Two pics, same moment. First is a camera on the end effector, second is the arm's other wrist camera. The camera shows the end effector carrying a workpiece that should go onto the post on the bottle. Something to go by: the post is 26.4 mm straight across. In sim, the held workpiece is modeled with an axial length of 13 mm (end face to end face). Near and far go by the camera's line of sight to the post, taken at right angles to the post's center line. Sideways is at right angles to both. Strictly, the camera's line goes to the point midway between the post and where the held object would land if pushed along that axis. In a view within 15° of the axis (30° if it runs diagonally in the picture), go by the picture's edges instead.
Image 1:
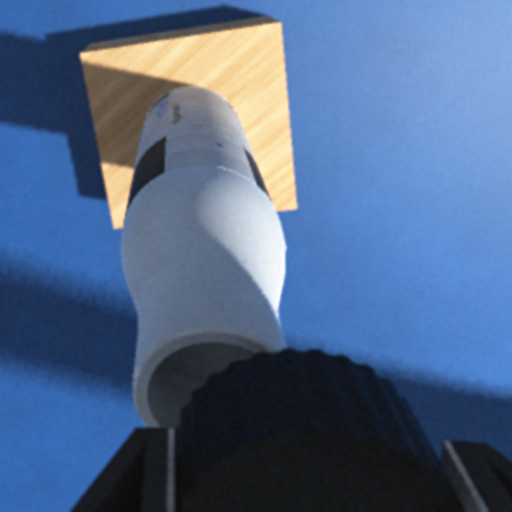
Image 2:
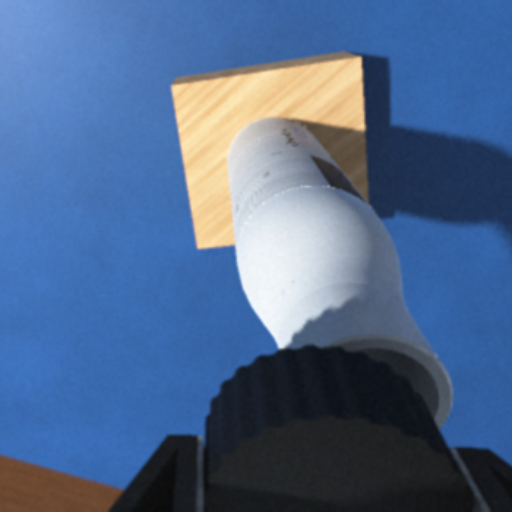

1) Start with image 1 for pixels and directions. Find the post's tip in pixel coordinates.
(214, 398)
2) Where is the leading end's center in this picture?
(293, 446)
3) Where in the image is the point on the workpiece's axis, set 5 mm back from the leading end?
(302, 479)
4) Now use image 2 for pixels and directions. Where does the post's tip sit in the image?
(370, 401)
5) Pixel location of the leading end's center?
(315, 437)
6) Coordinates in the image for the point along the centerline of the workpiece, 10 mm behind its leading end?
(329, 500)
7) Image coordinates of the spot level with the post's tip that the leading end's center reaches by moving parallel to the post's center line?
(305, 397)
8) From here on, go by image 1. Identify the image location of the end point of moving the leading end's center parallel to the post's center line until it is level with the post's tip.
(282, 402)
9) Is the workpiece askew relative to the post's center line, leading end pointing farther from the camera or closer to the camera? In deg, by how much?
0°
